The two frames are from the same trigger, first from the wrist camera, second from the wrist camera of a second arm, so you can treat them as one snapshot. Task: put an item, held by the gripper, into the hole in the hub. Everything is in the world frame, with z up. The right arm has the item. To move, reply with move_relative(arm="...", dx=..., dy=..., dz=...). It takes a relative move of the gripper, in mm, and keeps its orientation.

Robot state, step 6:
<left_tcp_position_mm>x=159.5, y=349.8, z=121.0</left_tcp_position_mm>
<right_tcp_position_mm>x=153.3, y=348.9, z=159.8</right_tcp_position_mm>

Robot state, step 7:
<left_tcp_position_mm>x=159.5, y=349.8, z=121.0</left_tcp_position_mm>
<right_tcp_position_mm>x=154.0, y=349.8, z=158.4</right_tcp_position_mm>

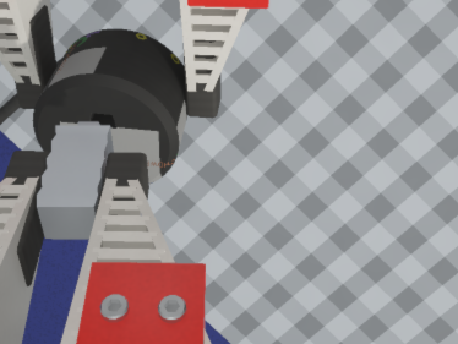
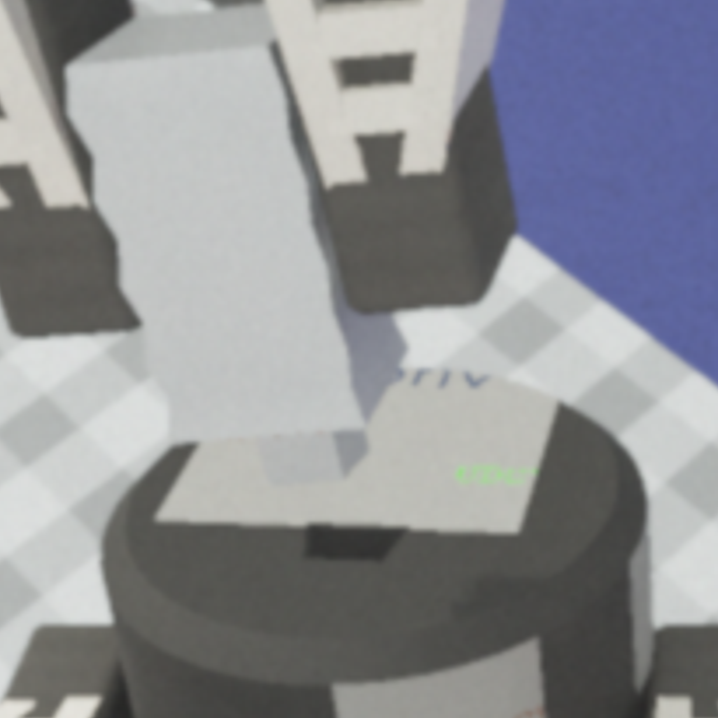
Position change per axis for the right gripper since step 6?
x=0.7, y=0.9, z=-1.4
